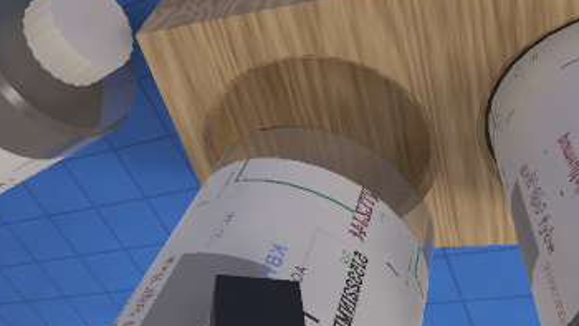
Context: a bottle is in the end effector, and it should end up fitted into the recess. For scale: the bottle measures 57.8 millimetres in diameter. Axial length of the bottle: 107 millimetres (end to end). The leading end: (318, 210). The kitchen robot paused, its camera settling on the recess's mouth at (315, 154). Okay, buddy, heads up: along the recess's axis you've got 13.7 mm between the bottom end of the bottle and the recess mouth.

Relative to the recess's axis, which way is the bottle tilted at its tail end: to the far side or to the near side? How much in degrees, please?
Far side, 1°
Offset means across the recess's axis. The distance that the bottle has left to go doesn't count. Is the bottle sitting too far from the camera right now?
Yes
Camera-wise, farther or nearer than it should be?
Farther
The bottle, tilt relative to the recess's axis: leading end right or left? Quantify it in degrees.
Right, 11°
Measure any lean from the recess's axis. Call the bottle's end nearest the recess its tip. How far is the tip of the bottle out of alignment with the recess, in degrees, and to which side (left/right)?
11 degrees, right
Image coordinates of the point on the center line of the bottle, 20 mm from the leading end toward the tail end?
(294, 270)
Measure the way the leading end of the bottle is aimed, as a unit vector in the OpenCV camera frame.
[0.40, -0.51, 0.76]
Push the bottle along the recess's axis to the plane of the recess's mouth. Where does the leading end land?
(322, 174)
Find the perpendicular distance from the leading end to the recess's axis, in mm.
7 mm
